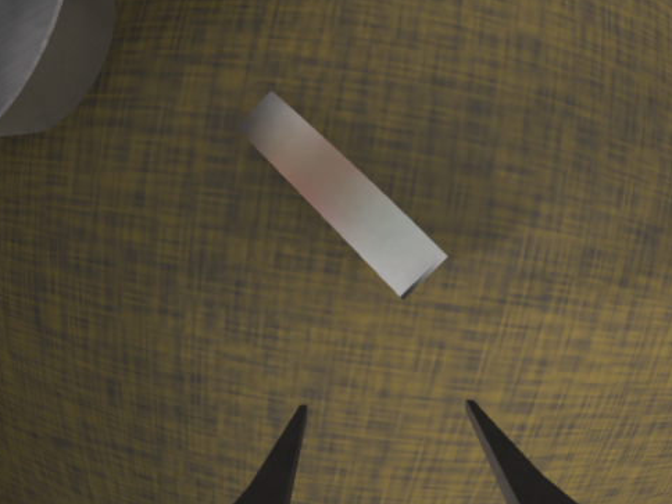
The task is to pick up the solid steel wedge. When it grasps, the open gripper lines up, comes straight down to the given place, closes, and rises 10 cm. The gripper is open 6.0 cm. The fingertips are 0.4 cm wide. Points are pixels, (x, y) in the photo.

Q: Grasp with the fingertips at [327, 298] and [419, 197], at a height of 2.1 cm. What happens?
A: It's held firmly, and lifts cleanly.
